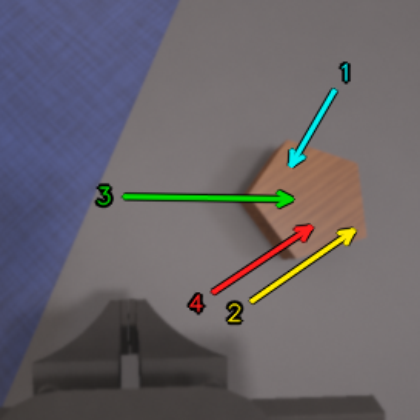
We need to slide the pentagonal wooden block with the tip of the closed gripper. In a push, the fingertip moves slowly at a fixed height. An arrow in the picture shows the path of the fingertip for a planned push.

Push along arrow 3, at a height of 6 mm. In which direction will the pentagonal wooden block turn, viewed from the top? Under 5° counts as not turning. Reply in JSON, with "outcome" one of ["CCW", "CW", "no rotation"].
{"outcome": "no rotation"}
